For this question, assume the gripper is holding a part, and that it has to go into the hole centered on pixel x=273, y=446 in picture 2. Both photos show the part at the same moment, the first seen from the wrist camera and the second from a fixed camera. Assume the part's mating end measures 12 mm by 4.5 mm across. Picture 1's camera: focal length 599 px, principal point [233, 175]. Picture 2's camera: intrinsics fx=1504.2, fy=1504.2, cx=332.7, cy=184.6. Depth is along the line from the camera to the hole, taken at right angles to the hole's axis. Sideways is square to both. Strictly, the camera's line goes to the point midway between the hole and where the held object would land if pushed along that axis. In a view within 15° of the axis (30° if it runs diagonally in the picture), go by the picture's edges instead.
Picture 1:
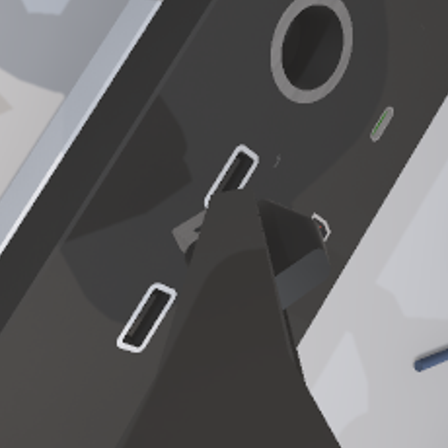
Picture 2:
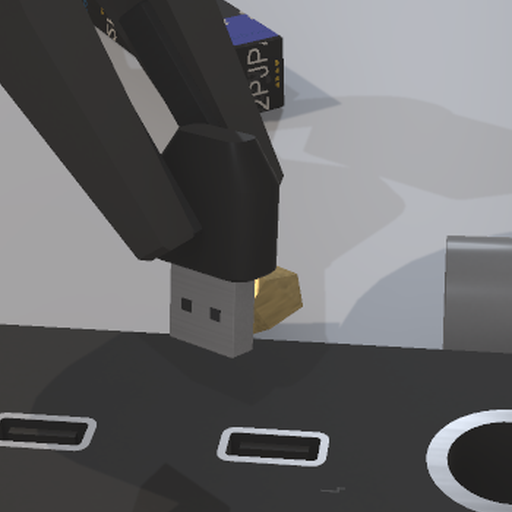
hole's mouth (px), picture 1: [231, 180]
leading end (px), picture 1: [203, 223]
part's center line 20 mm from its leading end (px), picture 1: [258, 256]
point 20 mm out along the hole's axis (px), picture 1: [296, 215]
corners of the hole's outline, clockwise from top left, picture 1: [240, 149], [255, 160], [223, 212], [207, 202]
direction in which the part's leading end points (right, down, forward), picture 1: [-0.48, -0.19, 0.86]
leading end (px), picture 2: [210, 343]
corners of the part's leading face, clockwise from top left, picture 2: [168, 336], [189, 328], [253, 350], [232, 359]
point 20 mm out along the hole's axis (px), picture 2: [270, 324]
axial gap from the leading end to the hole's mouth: 9.9 mm
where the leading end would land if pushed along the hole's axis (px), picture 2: [213, 401]
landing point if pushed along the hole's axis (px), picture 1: [174, 204]
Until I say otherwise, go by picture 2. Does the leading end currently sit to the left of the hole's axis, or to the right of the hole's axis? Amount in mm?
left, 8.2 mm
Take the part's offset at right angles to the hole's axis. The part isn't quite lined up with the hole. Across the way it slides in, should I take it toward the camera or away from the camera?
toward
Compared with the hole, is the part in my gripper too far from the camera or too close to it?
It's too far from the camera.
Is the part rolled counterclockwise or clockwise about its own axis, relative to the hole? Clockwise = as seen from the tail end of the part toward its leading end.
clockwise
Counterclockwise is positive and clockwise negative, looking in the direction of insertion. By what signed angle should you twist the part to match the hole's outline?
+31°
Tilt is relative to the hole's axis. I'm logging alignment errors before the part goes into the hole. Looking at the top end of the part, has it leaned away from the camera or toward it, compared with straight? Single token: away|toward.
away
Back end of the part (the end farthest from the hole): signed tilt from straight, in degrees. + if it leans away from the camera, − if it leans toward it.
11°
